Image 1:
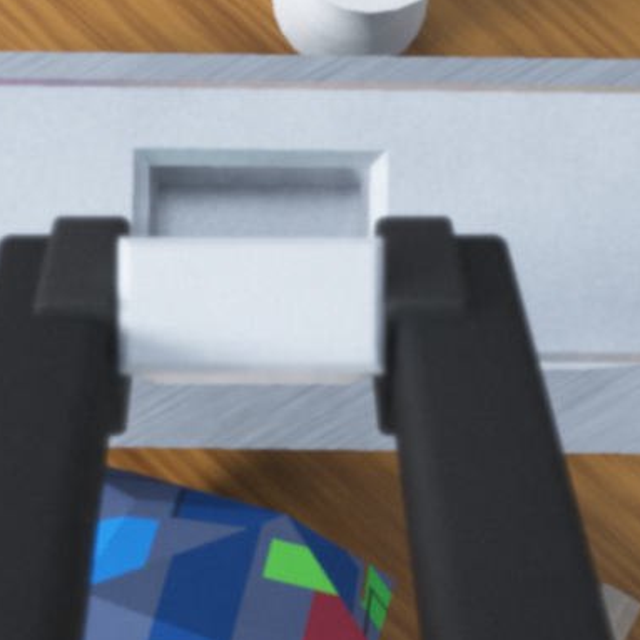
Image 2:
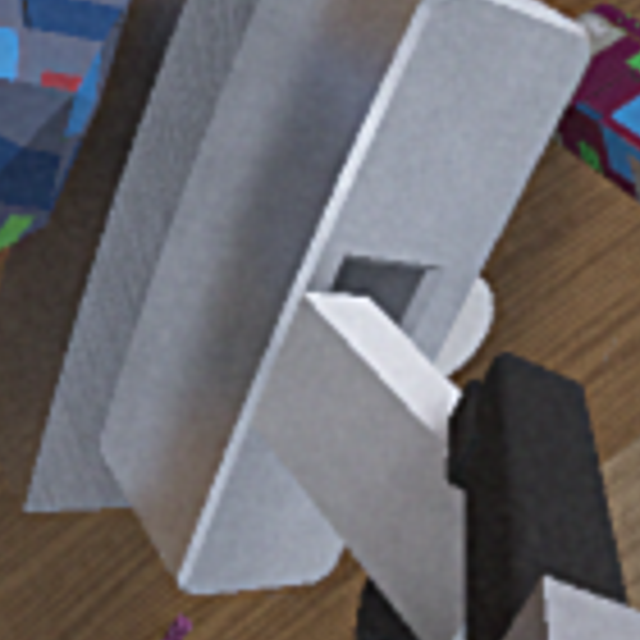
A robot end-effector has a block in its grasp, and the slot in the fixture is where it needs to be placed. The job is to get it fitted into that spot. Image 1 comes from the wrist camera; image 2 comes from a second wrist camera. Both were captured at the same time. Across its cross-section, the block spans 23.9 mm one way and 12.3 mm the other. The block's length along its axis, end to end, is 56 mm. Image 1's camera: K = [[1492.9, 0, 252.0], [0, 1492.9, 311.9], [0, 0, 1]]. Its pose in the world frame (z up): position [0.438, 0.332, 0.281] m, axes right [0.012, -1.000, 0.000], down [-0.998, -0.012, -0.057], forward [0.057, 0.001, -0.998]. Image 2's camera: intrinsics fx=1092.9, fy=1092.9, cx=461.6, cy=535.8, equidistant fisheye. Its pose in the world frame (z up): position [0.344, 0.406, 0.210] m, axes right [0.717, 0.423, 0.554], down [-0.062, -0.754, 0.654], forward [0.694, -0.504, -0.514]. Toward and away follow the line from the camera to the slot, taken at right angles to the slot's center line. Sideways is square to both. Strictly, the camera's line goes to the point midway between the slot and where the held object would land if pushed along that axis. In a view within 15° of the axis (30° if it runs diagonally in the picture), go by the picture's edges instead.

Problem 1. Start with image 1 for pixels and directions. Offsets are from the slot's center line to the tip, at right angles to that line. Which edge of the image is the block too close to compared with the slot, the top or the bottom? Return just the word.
bottom
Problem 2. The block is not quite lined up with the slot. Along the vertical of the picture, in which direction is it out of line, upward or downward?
Downward
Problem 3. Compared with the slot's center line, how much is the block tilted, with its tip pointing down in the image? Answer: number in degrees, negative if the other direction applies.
1
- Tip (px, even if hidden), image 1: (255, 335)
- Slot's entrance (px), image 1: (259, 231)
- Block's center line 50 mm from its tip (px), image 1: (252, 308)
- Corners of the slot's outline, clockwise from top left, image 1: (148, 162), (371, 165), (370, 300), (145, 297)
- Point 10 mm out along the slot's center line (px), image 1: (259, 222)
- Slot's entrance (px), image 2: (357, 346)
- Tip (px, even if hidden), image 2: (305, 357)
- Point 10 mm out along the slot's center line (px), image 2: (388, 379)
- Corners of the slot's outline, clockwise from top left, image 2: (349, 265), (432, 276), (365, 416), (284, 416)
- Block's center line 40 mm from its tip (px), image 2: (446, 518)
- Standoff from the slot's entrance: 4.9 mm
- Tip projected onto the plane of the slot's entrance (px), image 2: (291, 340)
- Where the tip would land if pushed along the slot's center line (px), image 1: (255, 337)
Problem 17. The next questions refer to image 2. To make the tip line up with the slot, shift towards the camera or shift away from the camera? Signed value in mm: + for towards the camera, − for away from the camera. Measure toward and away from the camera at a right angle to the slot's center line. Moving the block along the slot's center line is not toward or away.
-11.6
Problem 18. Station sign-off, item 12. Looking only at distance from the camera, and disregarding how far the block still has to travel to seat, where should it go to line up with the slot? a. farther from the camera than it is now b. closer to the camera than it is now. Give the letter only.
a
